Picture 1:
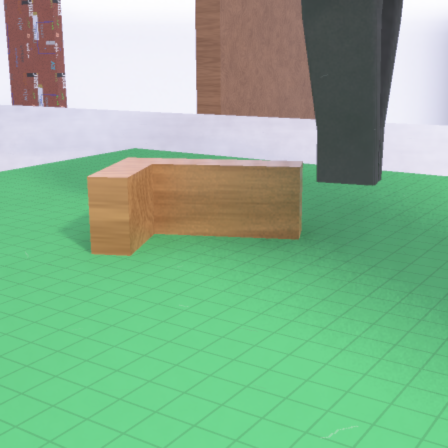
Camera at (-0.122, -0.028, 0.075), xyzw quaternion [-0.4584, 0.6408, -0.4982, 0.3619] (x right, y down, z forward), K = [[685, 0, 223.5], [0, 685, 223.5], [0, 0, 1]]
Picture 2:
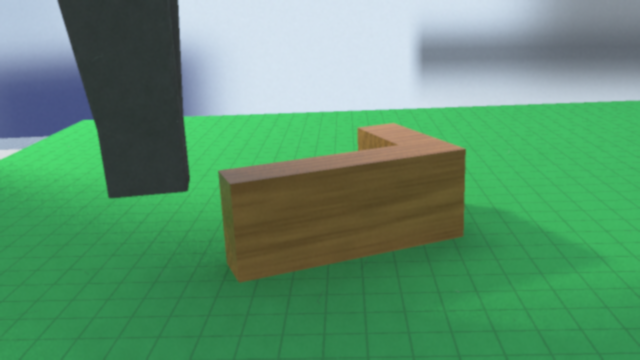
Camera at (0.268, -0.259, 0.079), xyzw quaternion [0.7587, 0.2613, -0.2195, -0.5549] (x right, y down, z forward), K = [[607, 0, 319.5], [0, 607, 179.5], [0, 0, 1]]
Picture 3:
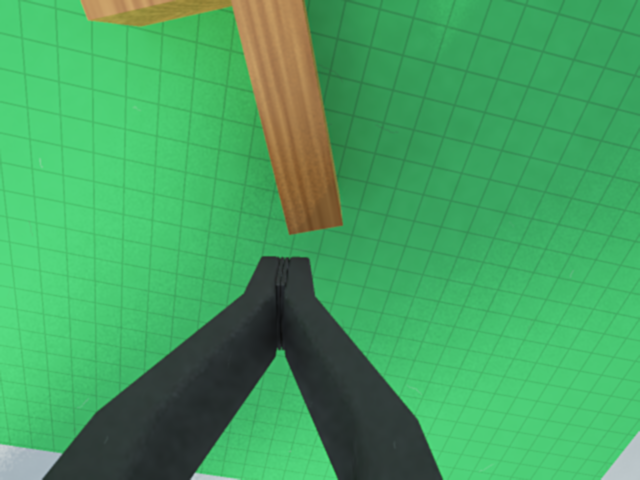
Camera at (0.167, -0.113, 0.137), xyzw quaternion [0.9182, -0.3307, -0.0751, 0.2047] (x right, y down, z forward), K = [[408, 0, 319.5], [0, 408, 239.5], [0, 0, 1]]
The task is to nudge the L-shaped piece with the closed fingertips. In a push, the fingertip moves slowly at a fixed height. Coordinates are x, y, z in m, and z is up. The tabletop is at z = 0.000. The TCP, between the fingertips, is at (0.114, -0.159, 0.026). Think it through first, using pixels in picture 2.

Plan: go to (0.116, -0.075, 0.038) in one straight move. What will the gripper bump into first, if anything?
Path of the gripper's tip: (150, 187) to (328, 105)
Height above the table: 0.026 m to 0.038 m
Nothing is in the way.
Answer: Nothing
